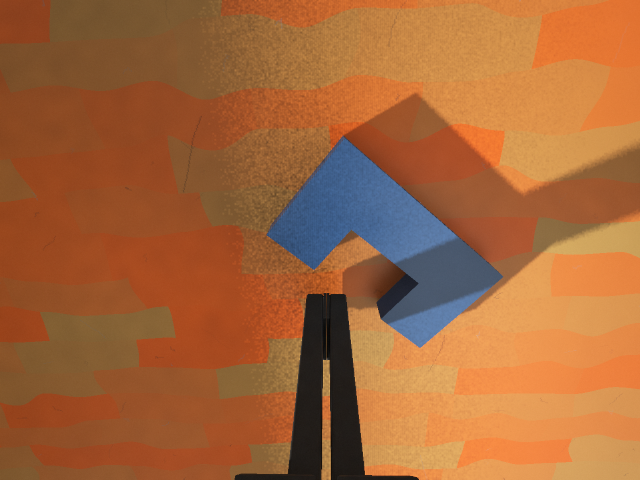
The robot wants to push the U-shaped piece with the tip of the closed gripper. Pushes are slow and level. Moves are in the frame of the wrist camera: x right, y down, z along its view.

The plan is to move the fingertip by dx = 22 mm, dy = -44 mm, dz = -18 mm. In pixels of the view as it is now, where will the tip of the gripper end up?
[382, 212]

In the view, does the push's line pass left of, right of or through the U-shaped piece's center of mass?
Left of it

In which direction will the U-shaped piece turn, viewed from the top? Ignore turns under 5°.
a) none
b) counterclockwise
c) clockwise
c

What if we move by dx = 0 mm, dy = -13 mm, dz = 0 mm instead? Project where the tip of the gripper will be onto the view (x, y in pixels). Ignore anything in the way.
[326, 283]

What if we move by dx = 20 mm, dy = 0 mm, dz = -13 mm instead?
[374, 319]
